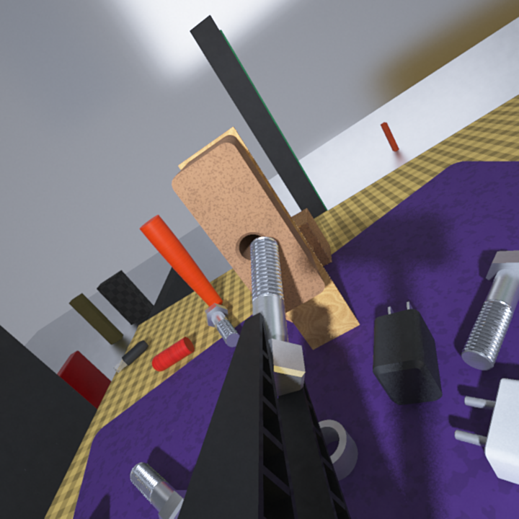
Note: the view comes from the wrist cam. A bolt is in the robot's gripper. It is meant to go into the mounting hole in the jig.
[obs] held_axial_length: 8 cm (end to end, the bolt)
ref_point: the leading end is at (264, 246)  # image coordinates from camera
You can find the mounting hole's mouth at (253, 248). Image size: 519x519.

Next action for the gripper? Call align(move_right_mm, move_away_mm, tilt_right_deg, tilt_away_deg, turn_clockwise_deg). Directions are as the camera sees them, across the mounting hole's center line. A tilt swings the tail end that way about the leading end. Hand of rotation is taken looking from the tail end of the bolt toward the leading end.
align(-6.4, 3.2, 2, -24, 0)

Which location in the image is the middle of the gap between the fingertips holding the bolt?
(271, 338)

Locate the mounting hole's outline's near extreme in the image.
(251, 235)

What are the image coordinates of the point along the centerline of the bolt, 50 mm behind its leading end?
(269, 322)

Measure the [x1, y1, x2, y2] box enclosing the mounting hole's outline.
[238, 235, 267, 261]

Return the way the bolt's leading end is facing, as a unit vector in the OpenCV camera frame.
[-0.04, -0.74, 0.67]

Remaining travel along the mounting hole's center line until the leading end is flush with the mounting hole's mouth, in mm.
5 mm

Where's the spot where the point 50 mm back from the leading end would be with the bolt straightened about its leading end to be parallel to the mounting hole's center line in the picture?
(270, 288)

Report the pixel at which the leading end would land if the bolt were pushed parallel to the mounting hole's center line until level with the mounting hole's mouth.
(263, 242)

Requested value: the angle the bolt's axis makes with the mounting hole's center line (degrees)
24°
